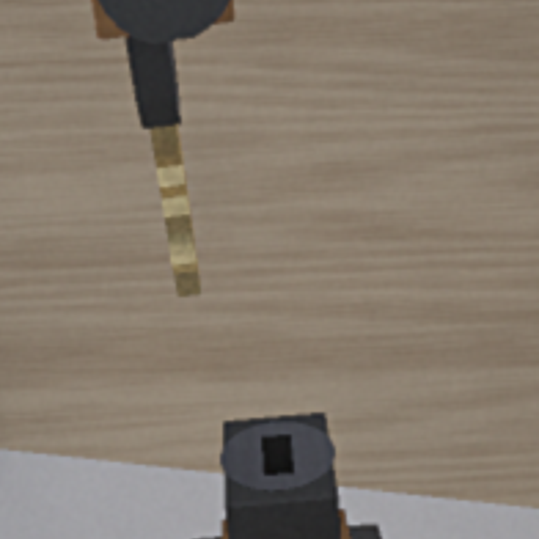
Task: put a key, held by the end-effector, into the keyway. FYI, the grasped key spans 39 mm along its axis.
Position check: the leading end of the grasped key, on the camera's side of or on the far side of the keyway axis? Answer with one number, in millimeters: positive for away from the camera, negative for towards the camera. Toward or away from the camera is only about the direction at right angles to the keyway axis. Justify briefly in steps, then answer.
Tip at [189, 291], keyway at [277, 454]
Gap along the axis ≈ 16.2 mm
Pushed straight in, it lands at [205, 416]
Its miss has a component of 46.3 px away from the camera
Scale that way ≈ 5.04 px/mm
Offset = 46.3 / 5.04 = 9.2 mm
Answer: +9.2
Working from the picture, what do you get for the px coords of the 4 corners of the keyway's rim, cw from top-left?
[260, 436], [290, 434], [295, 473], [263, 476]
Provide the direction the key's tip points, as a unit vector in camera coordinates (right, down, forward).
[0.11, 0.81, 0.57]
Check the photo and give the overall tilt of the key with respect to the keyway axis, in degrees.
1
